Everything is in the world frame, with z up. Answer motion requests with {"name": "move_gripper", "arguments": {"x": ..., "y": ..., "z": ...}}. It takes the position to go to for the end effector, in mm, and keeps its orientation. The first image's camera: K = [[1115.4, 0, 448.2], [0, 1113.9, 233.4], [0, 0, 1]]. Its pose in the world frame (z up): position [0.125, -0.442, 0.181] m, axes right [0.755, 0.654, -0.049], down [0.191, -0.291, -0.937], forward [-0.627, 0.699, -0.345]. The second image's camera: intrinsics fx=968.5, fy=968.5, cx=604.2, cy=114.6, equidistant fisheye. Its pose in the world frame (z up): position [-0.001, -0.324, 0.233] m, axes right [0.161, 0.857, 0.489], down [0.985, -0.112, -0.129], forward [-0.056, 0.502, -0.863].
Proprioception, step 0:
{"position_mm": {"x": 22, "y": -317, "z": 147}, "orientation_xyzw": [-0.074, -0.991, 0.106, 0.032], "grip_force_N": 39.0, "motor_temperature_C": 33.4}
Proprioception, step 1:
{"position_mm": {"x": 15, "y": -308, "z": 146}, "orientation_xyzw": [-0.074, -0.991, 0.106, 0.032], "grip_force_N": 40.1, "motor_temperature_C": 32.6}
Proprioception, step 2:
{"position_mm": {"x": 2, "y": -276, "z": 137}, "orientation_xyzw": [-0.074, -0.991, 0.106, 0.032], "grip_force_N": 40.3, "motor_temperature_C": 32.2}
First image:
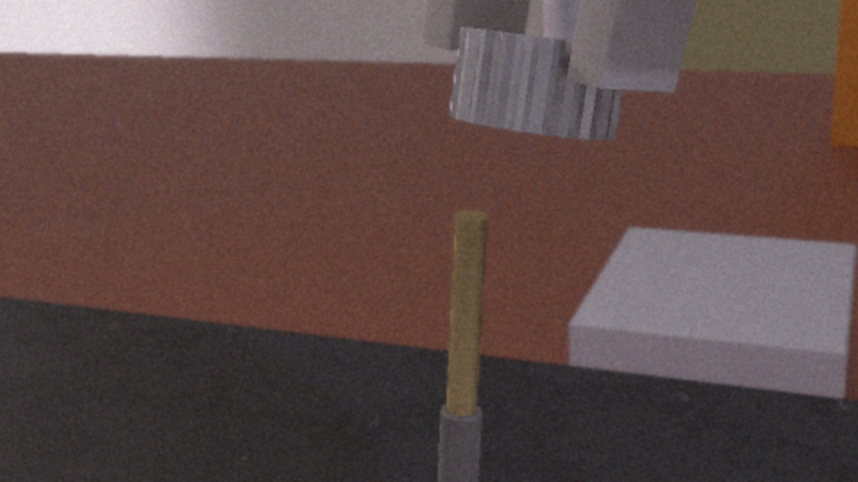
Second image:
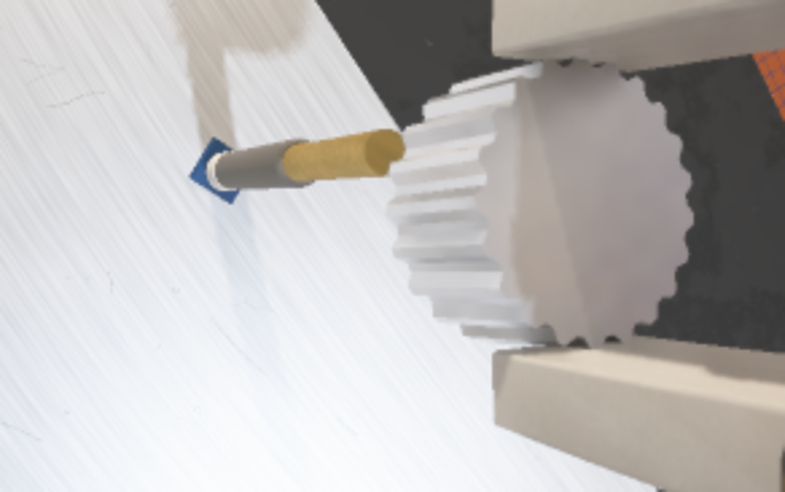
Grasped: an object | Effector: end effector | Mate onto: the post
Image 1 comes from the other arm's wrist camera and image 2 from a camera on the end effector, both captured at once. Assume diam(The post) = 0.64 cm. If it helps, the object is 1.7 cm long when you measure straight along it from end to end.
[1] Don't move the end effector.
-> {"name": "move_gripper", "arguments": {"x": 2, "y": -276, "z": 137}}
